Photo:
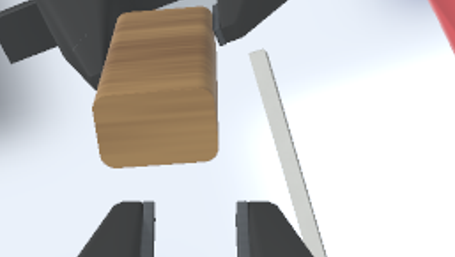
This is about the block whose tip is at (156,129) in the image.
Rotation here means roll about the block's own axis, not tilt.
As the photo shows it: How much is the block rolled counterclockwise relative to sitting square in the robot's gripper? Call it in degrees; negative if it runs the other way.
-17
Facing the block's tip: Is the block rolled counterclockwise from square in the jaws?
No
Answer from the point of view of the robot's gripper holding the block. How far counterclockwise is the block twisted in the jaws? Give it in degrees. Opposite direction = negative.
17
